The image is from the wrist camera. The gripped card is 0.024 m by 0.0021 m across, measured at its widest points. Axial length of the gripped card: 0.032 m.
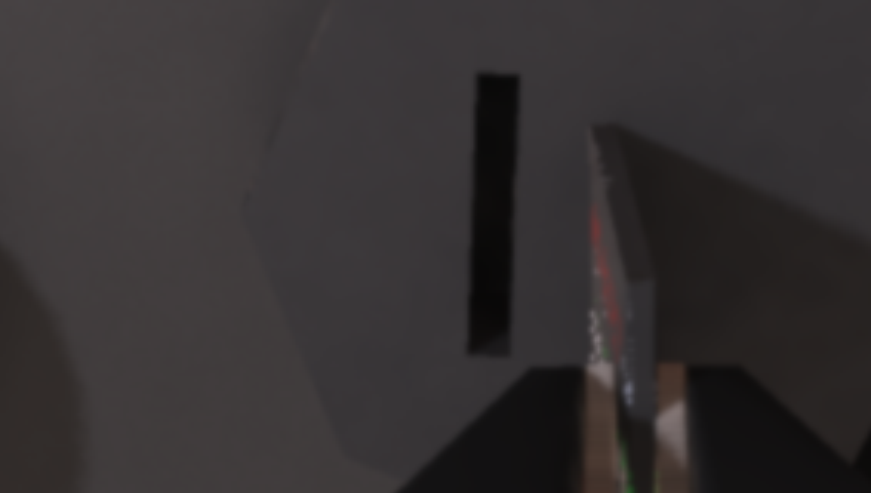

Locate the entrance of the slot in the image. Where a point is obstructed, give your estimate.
(493, 216)
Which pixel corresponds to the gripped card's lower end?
(603, 256)
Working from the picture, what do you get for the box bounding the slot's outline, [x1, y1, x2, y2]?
[466, 72, 520, 357]
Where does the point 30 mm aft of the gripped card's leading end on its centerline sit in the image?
(640, 427)
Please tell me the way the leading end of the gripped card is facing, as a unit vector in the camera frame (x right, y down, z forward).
[-0.08, -0.18, 0.98]
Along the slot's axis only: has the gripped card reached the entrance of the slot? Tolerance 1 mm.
Yes
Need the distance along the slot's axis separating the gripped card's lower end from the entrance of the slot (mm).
0 mm
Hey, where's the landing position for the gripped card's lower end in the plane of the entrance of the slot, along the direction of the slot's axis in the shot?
(603, 255)
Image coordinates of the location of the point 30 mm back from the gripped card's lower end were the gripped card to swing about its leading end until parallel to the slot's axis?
(622, 429)
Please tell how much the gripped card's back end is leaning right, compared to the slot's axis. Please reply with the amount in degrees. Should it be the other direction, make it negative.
2
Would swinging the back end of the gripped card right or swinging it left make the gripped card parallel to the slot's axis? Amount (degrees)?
Left, 2°
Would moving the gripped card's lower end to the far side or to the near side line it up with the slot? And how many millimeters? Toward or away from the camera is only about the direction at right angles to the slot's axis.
Near side, 4 mm
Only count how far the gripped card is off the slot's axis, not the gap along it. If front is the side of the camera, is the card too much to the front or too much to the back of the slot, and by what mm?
Too much to the back, 4 mm.
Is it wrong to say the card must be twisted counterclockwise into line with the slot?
Yes
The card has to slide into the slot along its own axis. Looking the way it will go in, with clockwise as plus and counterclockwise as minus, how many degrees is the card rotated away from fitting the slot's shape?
-3°
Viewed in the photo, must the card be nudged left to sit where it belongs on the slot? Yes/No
Yes
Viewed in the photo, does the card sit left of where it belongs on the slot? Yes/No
No
